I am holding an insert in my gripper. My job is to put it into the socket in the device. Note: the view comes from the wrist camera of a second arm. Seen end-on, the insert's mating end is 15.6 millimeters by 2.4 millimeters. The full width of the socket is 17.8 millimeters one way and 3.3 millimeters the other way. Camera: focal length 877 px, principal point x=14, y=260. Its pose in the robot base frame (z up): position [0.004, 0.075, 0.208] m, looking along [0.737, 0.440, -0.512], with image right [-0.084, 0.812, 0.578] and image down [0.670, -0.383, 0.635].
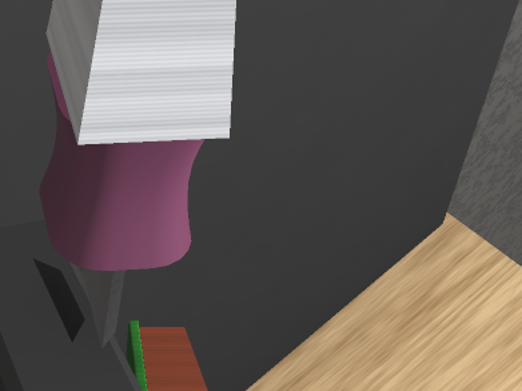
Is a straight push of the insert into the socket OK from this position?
No. Roll the insert 10° anticlockwise, as seen from its rear end. Move the insert 5.6 mm to the left and 1.8 mm away from the viewer. Then slide it straight in.
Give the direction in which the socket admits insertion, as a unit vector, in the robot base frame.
[1.00, 0.00, 0.10]
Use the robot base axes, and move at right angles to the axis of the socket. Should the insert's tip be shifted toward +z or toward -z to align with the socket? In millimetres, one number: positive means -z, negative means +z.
5.2
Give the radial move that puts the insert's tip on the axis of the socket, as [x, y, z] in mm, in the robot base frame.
[0.5, -2.8, -5.2]
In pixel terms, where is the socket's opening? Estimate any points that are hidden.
x=62, y=296
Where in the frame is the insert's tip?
x=99, y=309
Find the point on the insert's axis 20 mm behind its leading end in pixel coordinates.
x=114, y=201
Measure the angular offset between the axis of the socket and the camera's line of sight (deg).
45
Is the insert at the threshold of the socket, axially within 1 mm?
Yes
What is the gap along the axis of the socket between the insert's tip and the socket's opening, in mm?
0.2
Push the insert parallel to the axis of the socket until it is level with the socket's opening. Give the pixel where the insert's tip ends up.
x=99, y=309
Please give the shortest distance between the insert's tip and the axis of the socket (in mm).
5.9
